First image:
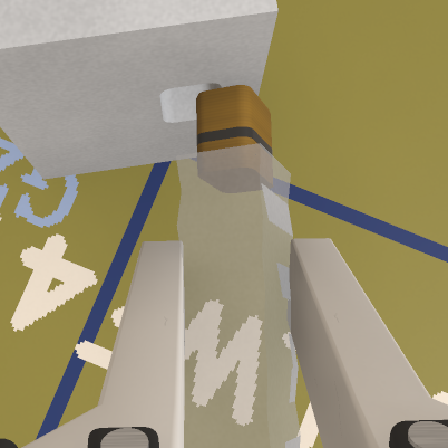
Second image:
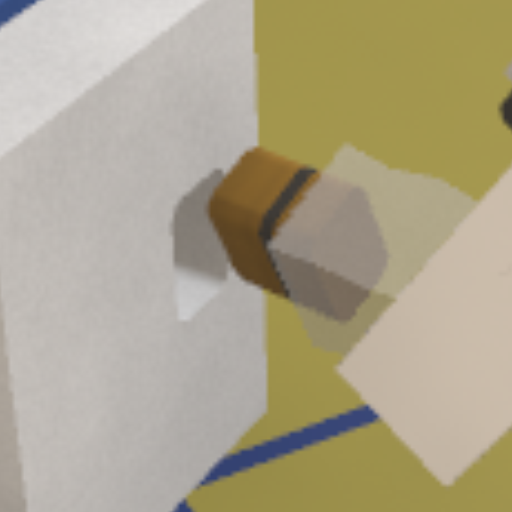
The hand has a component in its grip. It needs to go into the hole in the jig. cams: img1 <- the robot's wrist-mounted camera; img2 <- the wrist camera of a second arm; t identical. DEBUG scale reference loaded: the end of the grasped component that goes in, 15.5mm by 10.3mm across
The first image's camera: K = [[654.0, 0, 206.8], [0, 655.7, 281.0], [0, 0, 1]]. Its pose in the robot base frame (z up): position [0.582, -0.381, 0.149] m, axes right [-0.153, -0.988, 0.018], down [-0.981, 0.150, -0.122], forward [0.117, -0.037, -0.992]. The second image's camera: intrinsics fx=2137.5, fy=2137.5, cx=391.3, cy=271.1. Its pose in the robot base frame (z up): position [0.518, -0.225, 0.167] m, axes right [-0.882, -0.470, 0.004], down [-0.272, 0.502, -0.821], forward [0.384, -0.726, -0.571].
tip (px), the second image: (246, 212)
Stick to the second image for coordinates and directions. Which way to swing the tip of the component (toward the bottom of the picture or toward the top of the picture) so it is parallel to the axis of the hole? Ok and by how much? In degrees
4.7° down
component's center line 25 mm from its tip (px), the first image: (238, 238)
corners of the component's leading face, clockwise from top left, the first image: (194, 92), (247, 83), (271, 112), (223, 120)
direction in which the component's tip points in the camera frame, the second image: [-0.81, -0.34, 0.48]
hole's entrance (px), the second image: (201, 245)
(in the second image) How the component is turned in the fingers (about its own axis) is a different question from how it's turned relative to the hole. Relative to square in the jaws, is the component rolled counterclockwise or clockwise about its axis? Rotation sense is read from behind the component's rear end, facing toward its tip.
counterclockwise
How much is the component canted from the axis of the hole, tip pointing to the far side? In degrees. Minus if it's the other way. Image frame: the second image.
6.0
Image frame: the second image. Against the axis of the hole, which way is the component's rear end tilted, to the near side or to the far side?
near side
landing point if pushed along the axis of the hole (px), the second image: (238, 210)
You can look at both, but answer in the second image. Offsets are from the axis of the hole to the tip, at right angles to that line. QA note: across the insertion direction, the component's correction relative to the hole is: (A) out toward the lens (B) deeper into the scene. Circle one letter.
A
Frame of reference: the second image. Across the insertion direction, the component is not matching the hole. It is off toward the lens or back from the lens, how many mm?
Back from the lens, 6.2 mm.
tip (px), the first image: (234, 103)
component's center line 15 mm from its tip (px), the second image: (353, 256)
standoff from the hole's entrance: 1.0 mm
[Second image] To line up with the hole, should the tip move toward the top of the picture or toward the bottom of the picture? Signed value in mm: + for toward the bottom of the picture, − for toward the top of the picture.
5.0
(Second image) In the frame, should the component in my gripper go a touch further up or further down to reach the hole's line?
down
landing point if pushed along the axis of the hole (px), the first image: (233, 97)
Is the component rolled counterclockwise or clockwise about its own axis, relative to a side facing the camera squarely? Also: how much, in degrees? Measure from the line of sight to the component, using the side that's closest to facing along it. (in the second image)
26.5° clockwise
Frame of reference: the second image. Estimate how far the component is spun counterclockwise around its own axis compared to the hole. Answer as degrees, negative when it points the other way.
23.0
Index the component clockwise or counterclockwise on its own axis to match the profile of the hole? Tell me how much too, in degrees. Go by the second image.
23.0° clockwise
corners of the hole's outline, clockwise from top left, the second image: (170, 208), (224, 160), (230, 280), (178, 329)
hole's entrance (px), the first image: (190, 104)
